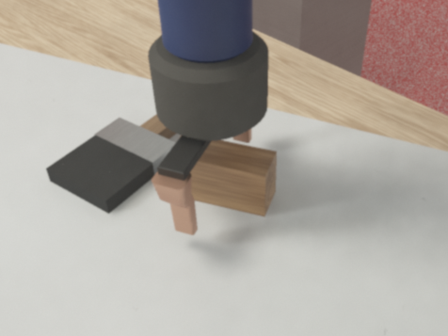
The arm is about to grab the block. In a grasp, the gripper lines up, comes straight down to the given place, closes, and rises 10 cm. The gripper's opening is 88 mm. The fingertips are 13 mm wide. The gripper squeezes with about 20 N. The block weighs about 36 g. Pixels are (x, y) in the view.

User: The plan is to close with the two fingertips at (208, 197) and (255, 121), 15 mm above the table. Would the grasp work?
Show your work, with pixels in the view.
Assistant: Way in: clear.
The fingers overlap it by 21 mm from their tips.
Width at the pads: 25 mm
Once gripped, the pads press on it head-on.
Weight: about 36 g
Center of mass: (223, 174), 2 mm horizontally from the middle of where it's gripped
The pads can hold that.
Answer: Yes
